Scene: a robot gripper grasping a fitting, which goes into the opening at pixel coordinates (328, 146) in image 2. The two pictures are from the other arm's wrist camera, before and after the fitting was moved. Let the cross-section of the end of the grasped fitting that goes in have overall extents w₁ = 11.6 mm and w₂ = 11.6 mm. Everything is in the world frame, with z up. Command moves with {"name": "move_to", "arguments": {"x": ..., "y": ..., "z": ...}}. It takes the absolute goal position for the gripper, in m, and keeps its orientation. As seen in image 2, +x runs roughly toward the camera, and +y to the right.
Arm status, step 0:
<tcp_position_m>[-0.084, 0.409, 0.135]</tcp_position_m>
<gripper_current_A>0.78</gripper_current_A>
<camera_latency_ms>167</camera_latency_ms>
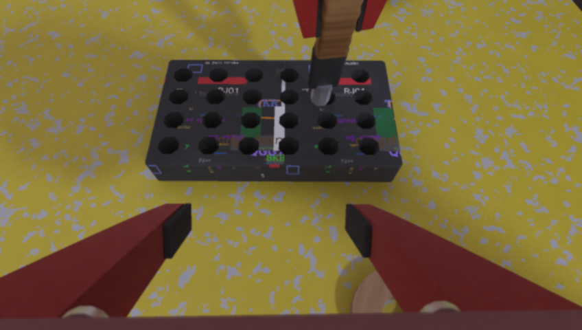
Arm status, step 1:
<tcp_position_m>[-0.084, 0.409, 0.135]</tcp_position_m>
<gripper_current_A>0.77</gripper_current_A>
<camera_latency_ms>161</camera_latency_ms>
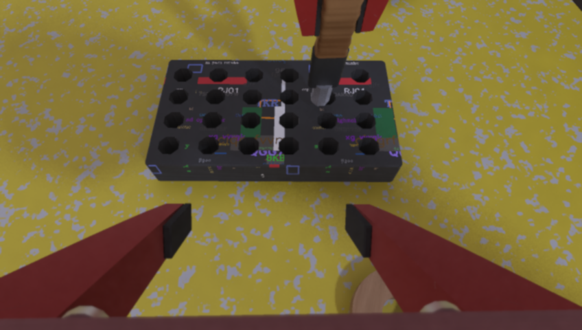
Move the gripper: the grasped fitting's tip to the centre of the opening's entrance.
{"name": "move_to", "arguments": {"x": -0.052, "y": 0.414, "z": 0.126}}
